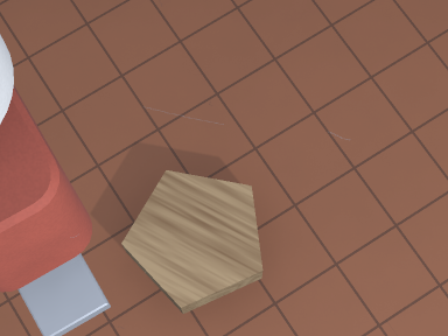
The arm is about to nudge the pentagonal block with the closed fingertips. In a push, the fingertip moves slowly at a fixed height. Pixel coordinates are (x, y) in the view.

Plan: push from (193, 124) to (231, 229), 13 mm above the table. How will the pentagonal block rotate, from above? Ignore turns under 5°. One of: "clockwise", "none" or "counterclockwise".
clockwise
